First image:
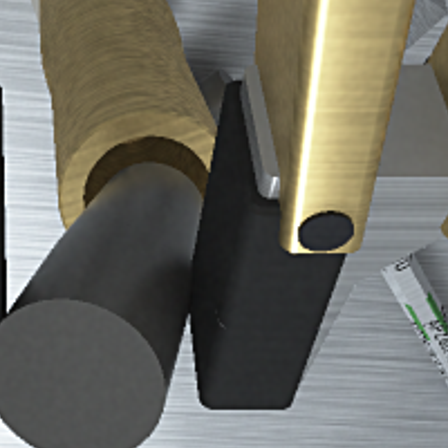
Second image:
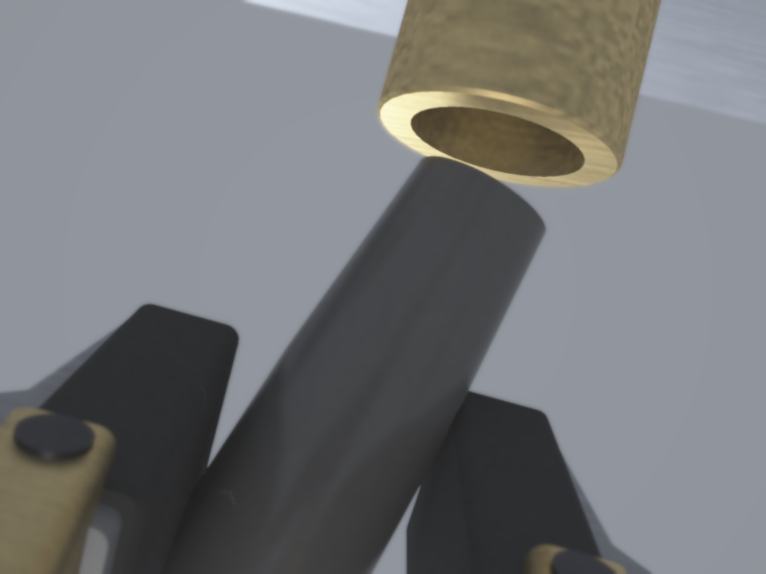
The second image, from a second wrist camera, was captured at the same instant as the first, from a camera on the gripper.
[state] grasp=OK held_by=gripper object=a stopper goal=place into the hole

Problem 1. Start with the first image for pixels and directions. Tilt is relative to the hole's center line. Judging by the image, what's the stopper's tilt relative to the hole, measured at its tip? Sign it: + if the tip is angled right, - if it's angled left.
14.8°
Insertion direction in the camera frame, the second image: [0.26, -0.96, 0.13]
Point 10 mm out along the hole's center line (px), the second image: (470, 241)
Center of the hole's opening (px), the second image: (496, 144)
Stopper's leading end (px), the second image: (481, 198)
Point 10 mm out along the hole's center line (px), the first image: (155, 228)
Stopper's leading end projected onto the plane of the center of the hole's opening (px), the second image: (495, 143)
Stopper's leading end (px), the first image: (151, 213)
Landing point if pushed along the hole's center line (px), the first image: (147, 196)
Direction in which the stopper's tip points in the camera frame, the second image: [0.51, -0.84, 0.17]
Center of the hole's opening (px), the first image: (147, 196)

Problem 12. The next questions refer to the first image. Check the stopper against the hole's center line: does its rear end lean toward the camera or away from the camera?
Toward

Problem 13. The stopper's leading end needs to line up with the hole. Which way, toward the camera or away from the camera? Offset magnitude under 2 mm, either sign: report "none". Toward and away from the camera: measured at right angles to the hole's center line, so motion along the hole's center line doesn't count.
none
